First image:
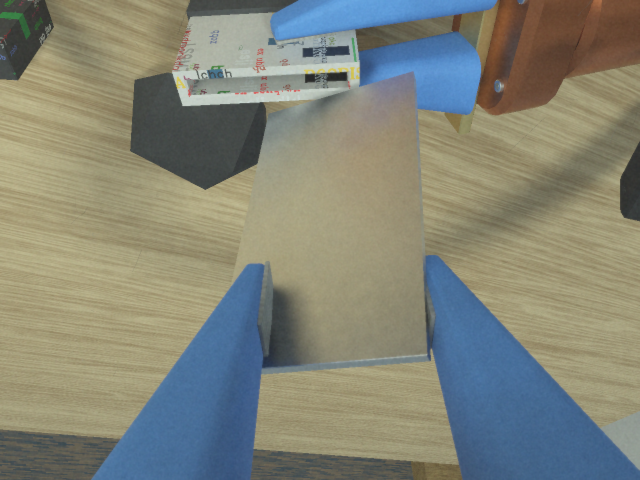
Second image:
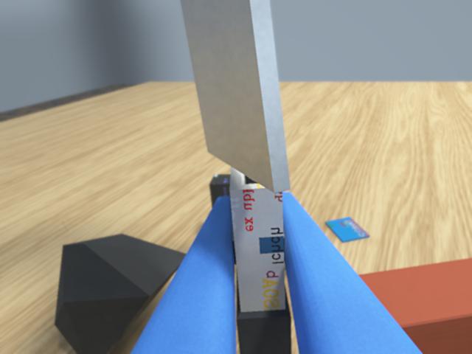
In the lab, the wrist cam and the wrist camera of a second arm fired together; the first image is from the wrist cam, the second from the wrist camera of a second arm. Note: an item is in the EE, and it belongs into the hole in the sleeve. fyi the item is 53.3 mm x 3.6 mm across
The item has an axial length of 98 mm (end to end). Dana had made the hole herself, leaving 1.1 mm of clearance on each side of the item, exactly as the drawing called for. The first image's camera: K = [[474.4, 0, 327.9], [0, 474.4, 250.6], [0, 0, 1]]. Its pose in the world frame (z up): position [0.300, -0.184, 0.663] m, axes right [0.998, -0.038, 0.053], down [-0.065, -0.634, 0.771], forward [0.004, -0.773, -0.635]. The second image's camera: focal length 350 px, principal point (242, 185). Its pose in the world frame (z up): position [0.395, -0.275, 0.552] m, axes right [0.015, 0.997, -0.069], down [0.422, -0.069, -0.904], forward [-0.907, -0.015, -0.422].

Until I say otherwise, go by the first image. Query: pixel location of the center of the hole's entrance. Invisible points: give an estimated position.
(268, 84)
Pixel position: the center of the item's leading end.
(338, 97)
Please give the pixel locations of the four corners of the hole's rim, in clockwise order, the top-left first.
(186, 81), (348, 72), (348, 88), (190, 96)
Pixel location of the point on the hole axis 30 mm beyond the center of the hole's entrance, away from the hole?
(263, 138)
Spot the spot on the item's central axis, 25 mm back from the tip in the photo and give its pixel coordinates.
(334, 147)
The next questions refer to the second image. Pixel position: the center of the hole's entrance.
(251, 150)
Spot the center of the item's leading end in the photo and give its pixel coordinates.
(238, 166)
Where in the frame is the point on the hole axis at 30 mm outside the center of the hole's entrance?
(245, 54)
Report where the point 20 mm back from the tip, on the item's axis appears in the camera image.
(226, 90)
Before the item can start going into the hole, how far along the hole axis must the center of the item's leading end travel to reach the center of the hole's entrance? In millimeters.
4 mm
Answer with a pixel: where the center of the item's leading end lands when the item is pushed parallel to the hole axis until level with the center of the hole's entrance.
(239, 178)
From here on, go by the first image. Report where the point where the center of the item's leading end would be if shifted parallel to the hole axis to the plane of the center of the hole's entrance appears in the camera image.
(338, 91)
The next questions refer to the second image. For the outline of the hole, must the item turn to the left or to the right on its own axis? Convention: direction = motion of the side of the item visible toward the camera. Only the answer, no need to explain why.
Left
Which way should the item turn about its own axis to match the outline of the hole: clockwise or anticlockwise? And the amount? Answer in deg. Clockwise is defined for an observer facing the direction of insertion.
20° clockwise
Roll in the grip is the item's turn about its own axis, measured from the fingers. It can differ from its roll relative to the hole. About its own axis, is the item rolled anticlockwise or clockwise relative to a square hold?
Anticlockwise
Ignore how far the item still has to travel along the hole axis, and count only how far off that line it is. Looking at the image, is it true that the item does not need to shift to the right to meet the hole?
No
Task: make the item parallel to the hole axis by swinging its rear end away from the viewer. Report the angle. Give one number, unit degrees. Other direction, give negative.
-6
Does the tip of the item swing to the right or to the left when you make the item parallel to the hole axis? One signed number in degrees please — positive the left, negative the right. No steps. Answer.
4
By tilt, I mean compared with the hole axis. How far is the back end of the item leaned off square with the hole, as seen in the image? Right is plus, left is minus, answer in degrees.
-4°
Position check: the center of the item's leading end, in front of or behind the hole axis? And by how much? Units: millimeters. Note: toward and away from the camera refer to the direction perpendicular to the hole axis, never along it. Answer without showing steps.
24 mm in front
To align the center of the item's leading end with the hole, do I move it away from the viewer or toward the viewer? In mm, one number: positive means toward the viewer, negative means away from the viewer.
-24
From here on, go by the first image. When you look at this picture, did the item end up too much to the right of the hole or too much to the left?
right
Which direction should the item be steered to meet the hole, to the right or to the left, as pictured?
It should be steered to the left.
